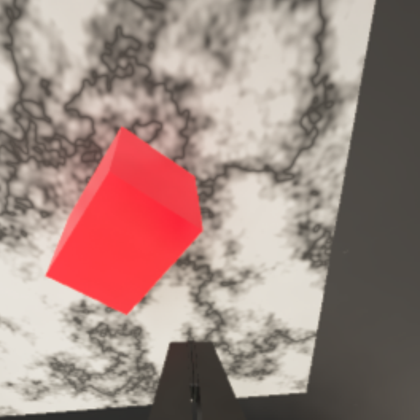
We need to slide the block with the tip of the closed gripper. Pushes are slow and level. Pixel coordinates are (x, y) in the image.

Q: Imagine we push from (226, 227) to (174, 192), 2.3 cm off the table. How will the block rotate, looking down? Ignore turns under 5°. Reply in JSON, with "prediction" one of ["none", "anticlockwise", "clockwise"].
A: {"prediction": "anticlockwise"}
